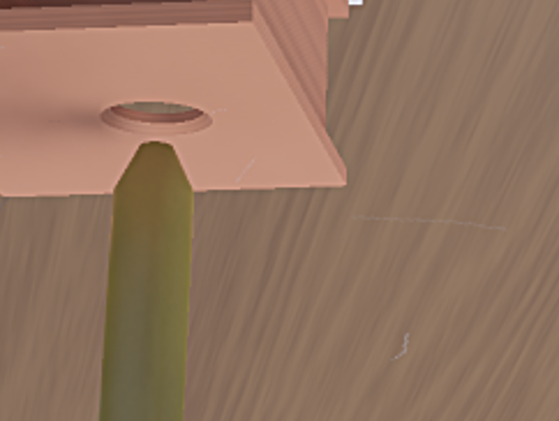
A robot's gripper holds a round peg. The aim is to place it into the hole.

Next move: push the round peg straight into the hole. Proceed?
Yes. It's lined up and straight, so push it straight in.
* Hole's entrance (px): [156, 119]
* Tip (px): [156, 146]
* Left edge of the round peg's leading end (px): [139, 145]
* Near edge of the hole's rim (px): [157, 104]
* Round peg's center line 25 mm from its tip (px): [142, 393]
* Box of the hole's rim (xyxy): [110, 104, 202, 132]
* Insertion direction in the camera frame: [-0.02, -0.94, 0.33]
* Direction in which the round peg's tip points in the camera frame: [-0.02, -0.94, 0.34]
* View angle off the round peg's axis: 73 degrees
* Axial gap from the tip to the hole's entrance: 0.0030 m
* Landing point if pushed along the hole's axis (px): [158, 118]
